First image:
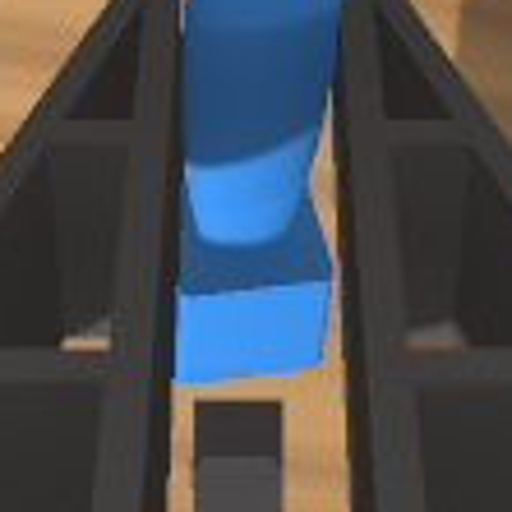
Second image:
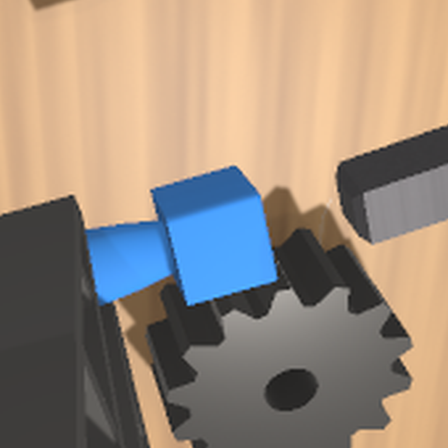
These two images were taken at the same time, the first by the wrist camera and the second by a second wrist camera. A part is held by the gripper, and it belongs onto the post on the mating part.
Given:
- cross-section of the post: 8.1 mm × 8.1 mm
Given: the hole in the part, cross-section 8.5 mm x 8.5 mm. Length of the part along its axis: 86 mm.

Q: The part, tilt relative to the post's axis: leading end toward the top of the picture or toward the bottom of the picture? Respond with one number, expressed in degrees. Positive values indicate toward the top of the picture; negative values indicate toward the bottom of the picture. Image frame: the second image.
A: -3
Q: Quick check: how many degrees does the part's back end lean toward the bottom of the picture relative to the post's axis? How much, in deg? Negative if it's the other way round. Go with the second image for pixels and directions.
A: -3
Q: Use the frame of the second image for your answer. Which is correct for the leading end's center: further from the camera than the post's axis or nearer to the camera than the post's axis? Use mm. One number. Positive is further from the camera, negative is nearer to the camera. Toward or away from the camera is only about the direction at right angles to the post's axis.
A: 3.0
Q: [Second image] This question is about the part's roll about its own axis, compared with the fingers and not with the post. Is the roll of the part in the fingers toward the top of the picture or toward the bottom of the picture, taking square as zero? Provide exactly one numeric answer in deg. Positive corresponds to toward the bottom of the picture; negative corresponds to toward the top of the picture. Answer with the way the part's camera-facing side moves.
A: -12
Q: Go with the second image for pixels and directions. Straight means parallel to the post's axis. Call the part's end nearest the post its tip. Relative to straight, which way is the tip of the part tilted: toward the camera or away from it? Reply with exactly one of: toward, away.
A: away
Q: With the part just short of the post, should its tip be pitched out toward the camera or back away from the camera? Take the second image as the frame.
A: Out toward the camera
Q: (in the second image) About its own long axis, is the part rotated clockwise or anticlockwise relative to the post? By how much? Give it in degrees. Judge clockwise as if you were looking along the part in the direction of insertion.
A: Anticlockwise, 12°
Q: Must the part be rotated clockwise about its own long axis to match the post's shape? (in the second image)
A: Yes
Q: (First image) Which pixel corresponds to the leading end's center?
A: [235, 320]
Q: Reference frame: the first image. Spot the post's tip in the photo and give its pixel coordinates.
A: [238, 428]
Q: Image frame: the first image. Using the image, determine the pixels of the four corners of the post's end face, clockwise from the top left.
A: [206, 401], [270, 401], [271, 456], [205, 456]
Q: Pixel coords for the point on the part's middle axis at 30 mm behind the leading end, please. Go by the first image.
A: [258, 70]
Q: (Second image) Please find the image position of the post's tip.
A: [346, 206]
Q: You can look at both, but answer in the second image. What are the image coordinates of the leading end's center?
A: [256, 221]
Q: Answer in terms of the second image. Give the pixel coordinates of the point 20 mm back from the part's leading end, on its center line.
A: [109, 263]
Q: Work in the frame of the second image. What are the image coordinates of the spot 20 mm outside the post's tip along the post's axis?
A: [196, 257]
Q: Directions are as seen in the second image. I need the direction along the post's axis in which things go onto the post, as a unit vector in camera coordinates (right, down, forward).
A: [0.94, -0.33, -0.08]
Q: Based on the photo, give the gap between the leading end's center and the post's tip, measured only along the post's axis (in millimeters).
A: 10.9 mm
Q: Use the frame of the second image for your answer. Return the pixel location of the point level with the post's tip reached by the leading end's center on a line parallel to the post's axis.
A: [336, 193]
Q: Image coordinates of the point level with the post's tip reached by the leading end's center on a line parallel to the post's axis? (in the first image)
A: [236, 395]
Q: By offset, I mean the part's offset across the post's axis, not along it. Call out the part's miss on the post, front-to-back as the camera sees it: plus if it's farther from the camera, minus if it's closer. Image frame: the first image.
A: +3.6 mm
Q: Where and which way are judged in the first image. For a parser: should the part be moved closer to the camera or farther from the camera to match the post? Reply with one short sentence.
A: It should be moved closer to the camera.
